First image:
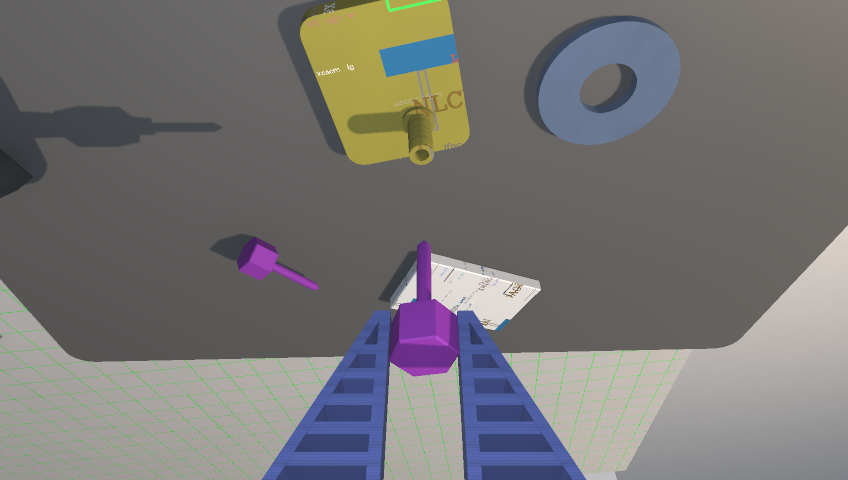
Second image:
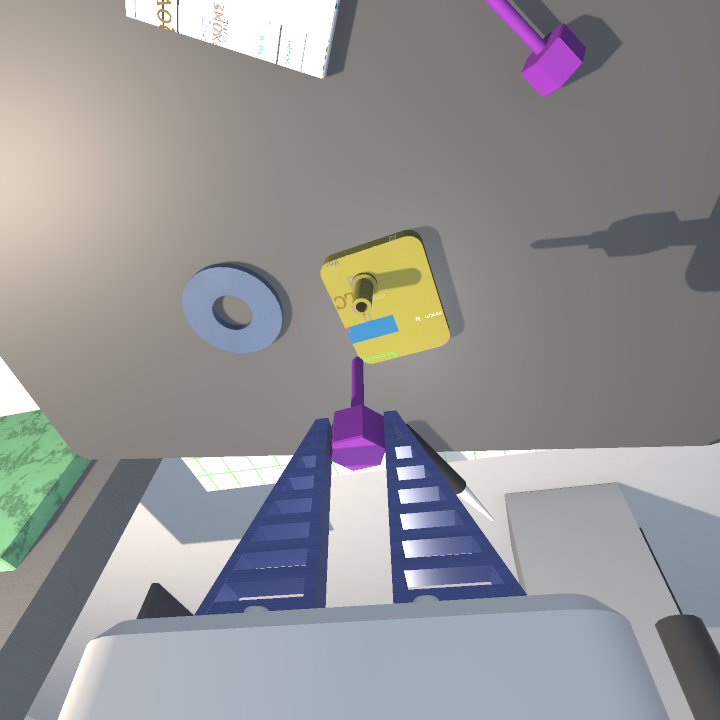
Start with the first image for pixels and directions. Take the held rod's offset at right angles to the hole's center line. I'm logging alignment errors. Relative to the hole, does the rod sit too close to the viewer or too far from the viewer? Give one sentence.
It sits too far from the viewer.
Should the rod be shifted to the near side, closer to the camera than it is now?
Yes
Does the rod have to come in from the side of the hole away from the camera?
Yes
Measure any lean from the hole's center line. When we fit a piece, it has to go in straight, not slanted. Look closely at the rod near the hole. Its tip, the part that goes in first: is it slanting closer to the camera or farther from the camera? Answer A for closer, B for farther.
B
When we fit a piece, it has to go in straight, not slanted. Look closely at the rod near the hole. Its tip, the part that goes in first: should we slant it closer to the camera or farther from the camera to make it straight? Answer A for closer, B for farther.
A
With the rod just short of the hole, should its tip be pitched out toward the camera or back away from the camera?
Out toward the camera
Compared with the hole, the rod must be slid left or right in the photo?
Right
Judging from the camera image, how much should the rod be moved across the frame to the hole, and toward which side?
1.5 mm toward the right
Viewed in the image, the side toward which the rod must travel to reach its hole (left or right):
Right
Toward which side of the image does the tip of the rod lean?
Right
